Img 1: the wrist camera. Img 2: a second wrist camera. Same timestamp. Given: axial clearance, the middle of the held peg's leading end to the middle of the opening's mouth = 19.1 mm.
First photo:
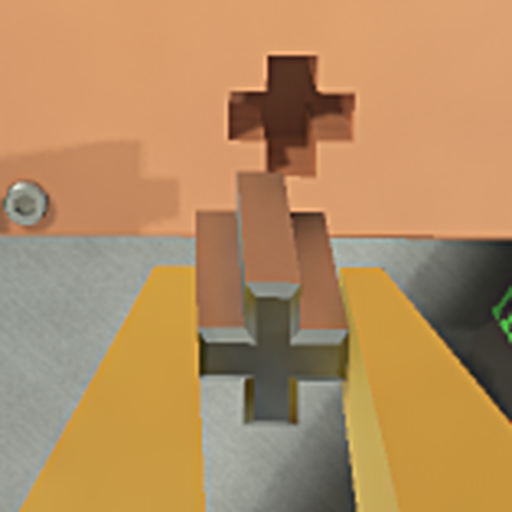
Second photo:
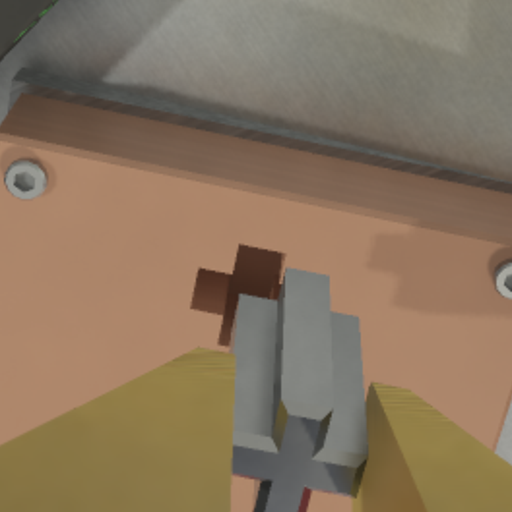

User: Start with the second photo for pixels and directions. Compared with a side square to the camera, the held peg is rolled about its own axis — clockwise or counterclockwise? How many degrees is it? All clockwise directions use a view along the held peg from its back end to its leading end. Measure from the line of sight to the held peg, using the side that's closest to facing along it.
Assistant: 11° clockwise
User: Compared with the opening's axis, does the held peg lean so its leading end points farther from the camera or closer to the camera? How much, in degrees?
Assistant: 0°
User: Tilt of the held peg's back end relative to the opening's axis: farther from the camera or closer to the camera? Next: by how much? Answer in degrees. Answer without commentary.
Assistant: 0°
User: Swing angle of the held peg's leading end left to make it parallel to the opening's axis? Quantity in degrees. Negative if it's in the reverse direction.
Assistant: -1
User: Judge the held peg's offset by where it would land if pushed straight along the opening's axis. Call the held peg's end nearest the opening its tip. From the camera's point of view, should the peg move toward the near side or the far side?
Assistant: Toward the far side.
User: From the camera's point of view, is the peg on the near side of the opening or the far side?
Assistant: The near side.
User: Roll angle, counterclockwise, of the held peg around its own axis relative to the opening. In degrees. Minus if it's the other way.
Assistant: 0
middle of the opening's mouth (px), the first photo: (291, 116)
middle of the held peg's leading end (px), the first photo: (259, 229)
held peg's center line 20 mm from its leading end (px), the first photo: (266, 299)
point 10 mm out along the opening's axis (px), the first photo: (297, 141)
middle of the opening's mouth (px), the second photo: (251, 299)
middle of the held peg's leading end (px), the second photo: (295, 320)
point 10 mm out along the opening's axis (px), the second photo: (246, 332)
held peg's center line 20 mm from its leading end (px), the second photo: (293, 400)
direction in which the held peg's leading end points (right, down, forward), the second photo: [0.02, -0.39, 0.92]
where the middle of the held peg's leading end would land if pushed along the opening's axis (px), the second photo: (299, 257)
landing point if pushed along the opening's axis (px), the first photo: (250, 175)
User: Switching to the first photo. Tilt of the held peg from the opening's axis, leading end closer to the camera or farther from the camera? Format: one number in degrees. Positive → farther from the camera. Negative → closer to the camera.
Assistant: 0
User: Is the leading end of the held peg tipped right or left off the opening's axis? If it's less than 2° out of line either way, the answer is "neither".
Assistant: neither
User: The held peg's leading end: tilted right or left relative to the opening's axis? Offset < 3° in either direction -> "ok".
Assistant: ok
